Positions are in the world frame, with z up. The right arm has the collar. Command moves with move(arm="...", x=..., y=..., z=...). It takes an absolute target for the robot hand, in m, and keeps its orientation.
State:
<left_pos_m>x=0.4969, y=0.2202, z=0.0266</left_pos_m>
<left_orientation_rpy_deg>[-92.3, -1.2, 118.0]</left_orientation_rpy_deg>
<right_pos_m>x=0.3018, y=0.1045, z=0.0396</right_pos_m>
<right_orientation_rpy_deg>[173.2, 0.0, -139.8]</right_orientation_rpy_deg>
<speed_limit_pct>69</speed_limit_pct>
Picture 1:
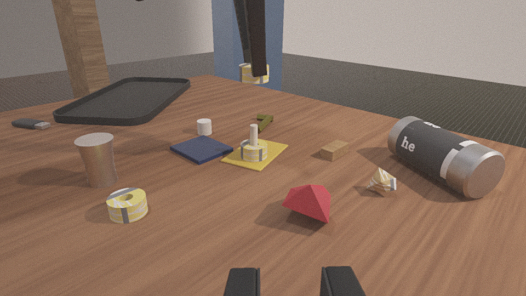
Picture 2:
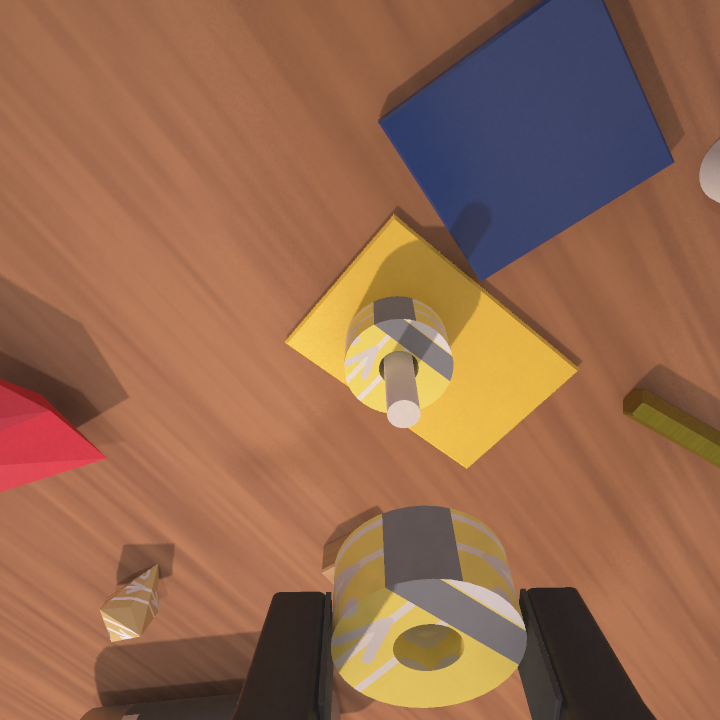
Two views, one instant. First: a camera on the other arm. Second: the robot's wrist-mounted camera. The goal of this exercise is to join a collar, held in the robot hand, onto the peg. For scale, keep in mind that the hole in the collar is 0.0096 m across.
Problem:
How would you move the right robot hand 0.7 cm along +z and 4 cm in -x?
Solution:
move(arm="right", x=0.2618, y=0.1045, z=0.0466)
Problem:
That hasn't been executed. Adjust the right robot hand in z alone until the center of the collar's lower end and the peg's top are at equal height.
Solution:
move(arm="right", x=0.3018, y=0.1045, z=-0.0030)
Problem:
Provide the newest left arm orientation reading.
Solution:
[-92.3, -1.2, 118.0]
